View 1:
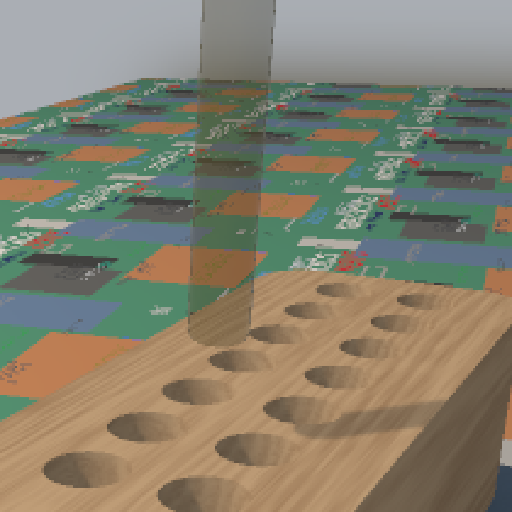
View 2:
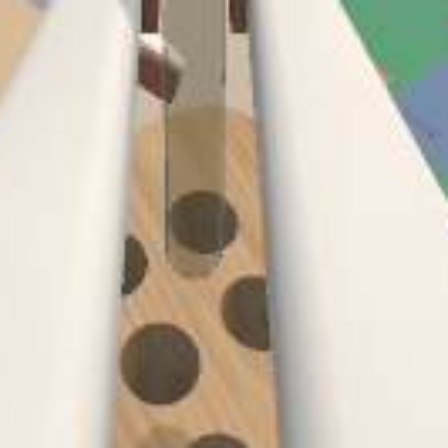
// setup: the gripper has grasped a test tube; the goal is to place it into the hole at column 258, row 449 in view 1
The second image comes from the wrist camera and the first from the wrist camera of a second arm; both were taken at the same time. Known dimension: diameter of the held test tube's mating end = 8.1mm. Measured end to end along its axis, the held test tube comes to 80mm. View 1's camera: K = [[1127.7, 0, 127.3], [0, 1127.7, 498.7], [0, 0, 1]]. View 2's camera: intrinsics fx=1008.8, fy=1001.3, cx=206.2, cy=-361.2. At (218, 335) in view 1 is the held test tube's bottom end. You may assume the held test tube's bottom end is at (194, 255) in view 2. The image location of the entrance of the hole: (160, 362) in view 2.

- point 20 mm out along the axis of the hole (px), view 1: (265, 305)
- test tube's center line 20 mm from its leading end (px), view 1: (227, 181)
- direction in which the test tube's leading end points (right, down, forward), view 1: [-0.02, 0.85, 0.52]
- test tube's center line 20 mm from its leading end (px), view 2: (194, 148)
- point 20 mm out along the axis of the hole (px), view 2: (172, 266)
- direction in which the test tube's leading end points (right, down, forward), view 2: [0.00, 0.94, 0.33]
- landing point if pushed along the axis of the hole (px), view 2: (183, 329)
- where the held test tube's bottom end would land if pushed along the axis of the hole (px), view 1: (214, 448)
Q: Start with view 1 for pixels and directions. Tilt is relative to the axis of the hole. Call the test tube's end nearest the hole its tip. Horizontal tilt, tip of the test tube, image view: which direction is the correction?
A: Right
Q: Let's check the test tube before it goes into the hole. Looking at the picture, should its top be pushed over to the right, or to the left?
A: Left
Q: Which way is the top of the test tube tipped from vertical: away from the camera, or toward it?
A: toward
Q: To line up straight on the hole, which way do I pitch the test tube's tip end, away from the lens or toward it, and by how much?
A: Toward the lens, 6°
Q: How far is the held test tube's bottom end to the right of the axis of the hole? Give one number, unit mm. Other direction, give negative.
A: -5.9
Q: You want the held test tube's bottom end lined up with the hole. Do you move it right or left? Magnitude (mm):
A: 5.9 mm right
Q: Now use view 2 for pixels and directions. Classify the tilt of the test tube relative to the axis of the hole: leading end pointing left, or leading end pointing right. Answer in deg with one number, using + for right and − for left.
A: 6
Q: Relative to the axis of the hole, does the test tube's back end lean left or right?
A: left
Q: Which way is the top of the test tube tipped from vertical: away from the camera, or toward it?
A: away
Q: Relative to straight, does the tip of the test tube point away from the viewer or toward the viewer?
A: toward
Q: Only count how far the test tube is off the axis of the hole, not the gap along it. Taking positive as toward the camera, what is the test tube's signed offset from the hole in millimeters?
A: -5.3 mm
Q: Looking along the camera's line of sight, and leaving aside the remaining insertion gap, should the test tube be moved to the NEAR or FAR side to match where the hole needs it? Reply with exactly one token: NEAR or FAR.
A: NEAR
